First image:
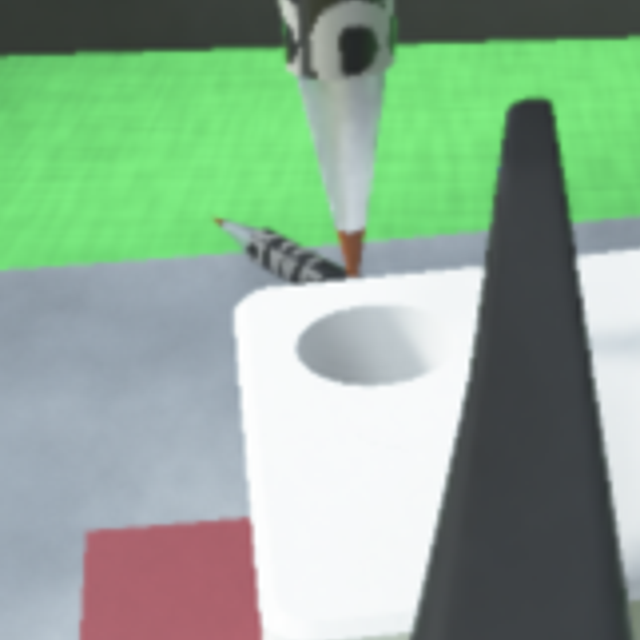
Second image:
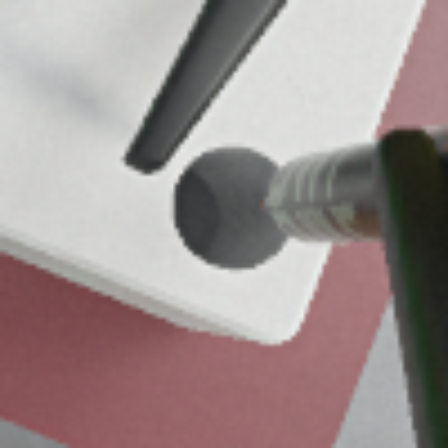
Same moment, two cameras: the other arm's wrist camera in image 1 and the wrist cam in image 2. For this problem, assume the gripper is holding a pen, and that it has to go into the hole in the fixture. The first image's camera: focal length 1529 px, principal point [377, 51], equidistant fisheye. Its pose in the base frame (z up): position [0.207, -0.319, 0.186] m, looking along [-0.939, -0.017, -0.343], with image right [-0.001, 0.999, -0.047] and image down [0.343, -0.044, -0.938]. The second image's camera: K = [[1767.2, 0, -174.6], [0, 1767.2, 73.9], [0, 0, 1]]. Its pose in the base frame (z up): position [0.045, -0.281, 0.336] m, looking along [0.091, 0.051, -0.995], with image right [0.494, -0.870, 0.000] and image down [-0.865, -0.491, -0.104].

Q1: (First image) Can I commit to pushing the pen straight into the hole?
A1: Yes. It's lined up and straight, so push it straight in.
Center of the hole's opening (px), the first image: [375, 343]
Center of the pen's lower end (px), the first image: [353, 275]
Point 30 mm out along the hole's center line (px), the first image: [359, 59]
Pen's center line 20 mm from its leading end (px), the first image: [342, 81]
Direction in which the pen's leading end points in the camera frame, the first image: [0.05, 0.94, 0.34]
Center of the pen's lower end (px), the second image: [265, 205]
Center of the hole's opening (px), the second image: [233, 207]
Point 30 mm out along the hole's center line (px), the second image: [295, 200]
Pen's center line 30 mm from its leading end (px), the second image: [334, 196]
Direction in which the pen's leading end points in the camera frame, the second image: [0.00, 0.10, 0.99]
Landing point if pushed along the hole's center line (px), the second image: [249, 207]
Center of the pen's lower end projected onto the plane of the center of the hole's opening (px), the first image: [358, 349]
